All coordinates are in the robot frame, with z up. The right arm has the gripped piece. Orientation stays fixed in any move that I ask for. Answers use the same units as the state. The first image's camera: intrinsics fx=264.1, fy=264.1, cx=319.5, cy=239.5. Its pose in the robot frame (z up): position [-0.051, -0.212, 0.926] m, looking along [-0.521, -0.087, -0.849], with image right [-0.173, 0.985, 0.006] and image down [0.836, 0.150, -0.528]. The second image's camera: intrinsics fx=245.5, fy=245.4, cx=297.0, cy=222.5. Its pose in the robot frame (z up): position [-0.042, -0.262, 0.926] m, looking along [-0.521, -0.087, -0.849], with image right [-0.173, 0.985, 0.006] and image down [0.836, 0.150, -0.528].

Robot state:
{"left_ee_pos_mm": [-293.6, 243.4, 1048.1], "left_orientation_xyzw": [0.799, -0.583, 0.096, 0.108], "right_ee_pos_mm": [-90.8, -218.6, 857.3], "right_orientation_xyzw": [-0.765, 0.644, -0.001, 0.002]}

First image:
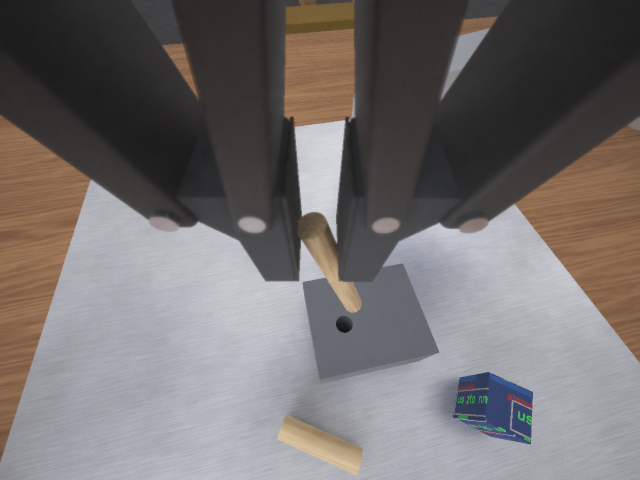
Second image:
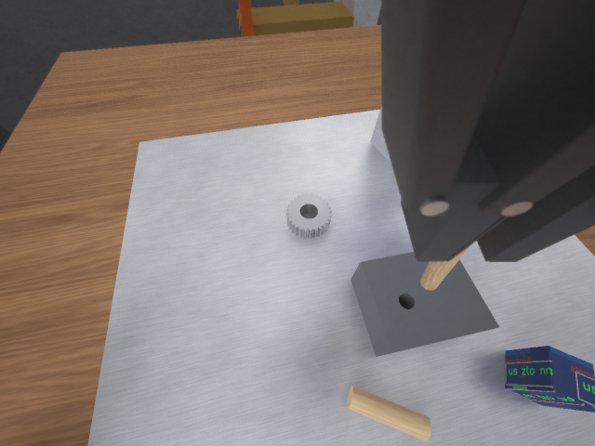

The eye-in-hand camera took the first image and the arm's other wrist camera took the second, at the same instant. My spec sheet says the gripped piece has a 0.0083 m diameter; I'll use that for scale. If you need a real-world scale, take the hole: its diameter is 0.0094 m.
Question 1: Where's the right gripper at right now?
[-90.8, -218.6, 857.3]

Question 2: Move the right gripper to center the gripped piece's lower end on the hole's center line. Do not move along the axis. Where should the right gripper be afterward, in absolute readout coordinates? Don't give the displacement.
[-87.6, -220.1, 857.3]

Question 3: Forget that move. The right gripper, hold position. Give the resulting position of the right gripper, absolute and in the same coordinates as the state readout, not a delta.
[-90.8, -218.6, 857.3]
